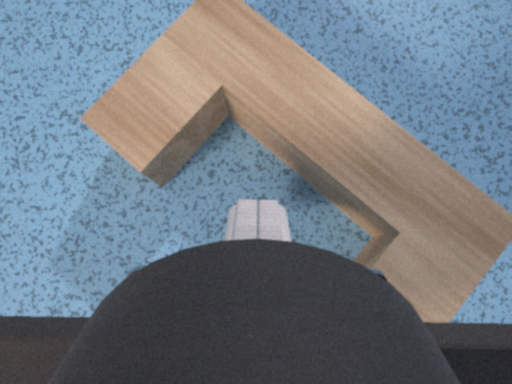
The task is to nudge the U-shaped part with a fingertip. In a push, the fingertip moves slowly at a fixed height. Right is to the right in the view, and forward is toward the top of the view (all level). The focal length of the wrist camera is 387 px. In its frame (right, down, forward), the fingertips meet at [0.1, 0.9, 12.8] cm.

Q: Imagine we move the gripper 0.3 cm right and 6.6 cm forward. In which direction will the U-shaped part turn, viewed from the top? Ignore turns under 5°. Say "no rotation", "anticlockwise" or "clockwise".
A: clockwise
